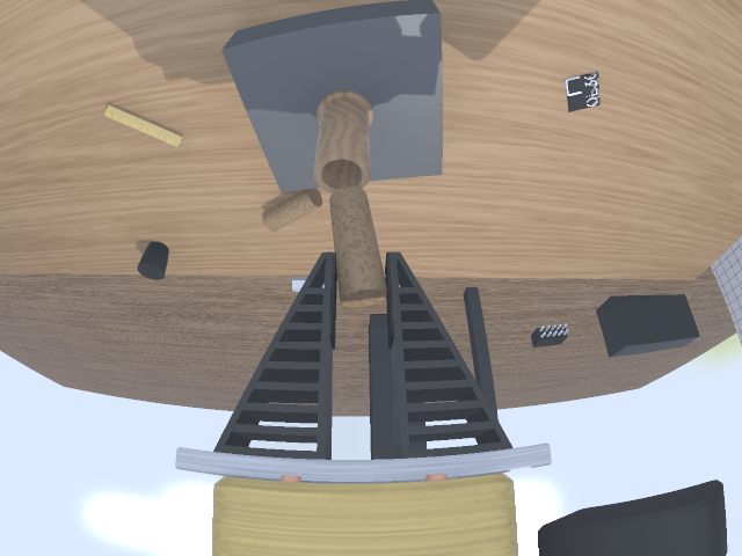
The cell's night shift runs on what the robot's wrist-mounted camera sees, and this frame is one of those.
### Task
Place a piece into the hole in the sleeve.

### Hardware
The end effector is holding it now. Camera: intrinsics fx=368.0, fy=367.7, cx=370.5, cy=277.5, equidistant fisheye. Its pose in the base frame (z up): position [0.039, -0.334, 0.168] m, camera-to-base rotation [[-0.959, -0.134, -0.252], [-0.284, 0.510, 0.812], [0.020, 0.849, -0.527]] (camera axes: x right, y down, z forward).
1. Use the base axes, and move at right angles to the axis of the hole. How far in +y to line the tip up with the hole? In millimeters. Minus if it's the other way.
-4.8
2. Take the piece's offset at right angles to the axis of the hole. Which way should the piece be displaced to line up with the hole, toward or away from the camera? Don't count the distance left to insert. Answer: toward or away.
toward
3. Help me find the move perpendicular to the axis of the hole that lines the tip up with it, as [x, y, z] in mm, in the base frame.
[3.8, -4.8, 0.0]
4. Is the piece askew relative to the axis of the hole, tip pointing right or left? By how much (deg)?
9° left
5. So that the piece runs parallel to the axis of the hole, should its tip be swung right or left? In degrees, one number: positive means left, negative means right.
-9
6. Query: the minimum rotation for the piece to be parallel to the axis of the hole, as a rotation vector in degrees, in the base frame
[7, 10, 0]
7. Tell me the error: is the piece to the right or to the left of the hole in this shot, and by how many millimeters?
To the right, 2.7 millimeters
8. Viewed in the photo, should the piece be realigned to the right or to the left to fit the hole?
Left
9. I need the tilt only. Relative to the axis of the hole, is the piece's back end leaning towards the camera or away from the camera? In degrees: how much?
9° away
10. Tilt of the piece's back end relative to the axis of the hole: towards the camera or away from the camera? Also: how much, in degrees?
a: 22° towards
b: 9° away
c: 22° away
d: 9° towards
b
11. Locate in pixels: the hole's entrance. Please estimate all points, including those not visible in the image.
[341, 175]
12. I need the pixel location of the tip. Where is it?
[348, 198]
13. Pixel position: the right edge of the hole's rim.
[362, 175]
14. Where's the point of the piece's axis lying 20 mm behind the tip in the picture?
[355, 245]
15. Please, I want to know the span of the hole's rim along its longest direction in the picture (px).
41
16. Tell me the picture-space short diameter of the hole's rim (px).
30
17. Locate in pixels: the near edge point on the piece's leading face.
[349, 187]
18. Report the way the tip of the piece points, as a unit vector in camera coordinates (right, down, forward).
[-0.16, -0.91, 0.38]
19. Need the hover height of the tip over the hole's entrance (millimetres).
6.9
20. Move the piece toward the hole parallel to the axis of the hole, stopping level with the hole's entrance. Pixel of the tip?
[348, 185]
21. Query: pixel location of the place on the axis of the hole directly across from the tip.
[341, 187]
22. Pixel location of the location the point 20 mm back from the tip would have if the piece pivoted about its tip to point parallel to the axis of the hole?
[347, 241]
